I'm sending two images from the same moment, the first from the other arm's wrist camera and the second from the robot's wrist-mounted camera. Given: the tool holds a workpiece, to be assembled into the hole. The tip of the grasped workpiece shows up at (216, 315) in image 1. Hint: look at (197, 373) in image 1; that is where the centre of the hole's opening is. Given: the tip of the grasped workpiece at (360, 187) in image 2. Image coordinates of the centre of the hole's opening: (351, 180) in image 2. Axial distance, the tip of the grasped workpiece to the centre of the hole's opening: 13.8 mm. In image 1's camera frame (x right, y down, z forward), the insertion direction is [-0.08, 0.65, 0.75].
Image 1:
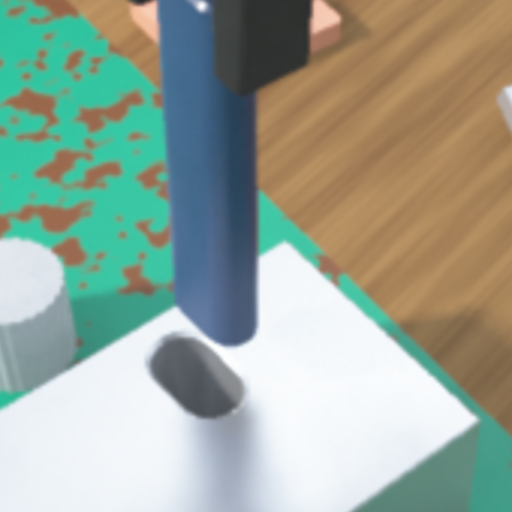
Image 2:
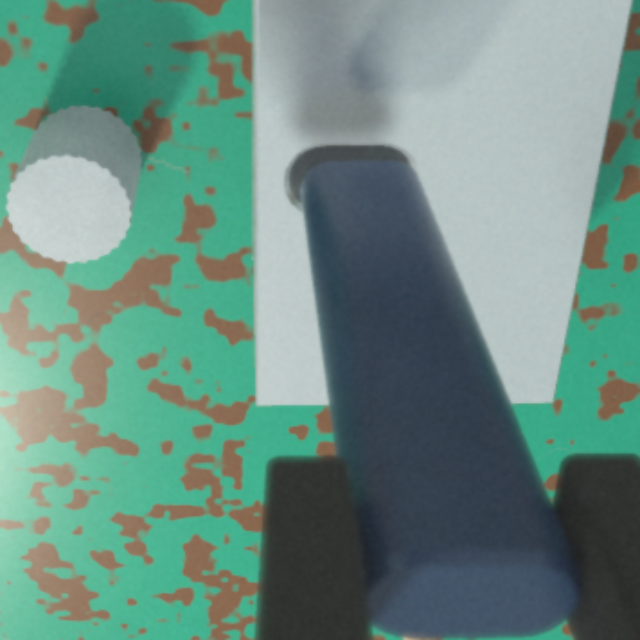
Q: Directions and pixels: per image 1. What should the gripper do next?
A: Shift the workpiece 4.9 mm left and 3.5 mm towards the camera. Then guide it straight in.
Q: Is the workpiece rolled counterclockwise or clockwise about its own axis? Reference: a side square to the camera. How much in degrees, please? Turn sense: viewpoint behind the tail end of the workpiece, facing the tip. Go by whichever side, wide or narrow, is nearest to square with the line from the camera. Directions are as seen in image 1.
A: counterclockwise, 35°
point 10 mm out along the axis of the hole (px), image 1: (194, 343)
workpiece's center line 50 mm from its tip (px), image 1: (210, 129)
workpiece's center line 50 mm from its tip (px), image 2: (408, 369)
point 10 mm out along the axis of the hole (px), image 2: (357, 207)
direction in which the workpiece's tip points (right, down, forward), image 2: [0.00, -0.44, 0.90]
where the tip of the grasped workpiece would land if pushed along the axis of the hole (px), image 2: (351, 151)
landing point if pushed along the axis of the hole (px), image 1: (219, 357)
